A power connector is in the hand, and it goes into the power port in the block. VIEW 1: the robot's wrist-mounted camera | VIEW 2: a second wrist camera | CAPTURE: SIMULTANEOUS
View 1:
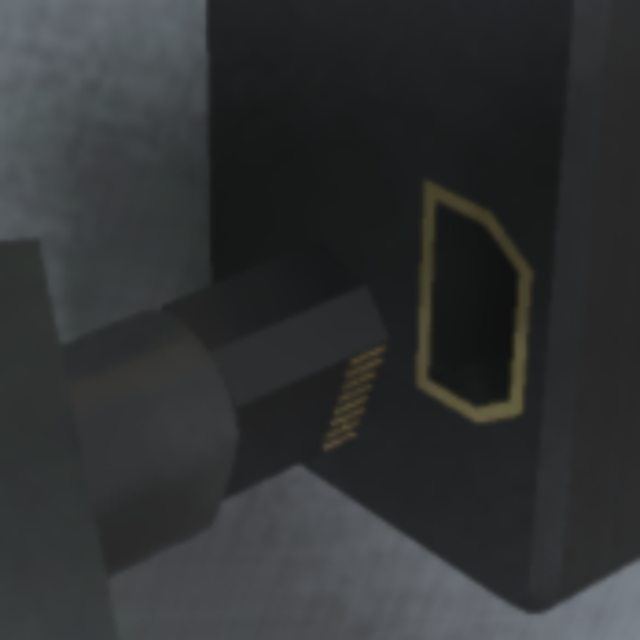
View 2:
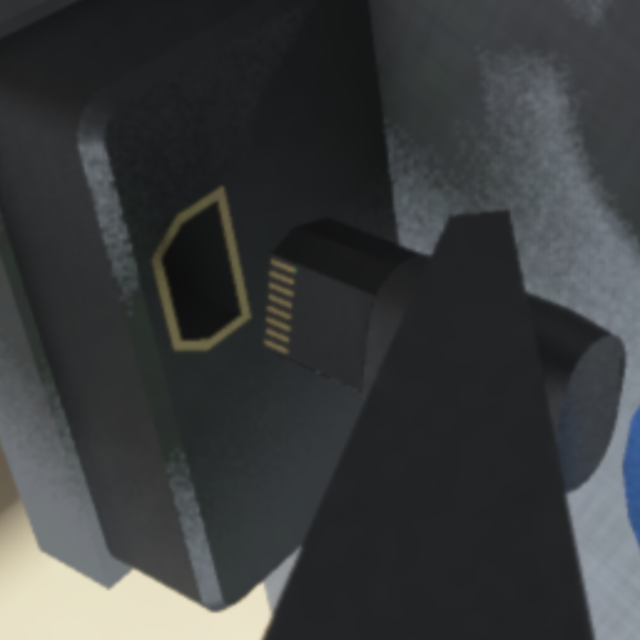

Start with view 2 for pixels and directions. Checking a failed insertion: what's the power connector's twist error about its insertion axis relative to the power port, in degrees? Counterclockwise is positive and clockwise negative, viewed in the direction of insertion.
-18°
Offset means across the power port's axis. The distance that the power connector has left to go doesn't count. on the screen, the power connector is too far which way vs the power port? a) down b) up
b
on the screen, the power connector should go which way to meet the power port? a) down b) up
a
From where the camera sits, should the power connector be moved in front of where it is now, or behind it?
in front
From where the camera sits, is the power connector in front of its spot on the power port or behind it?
behind
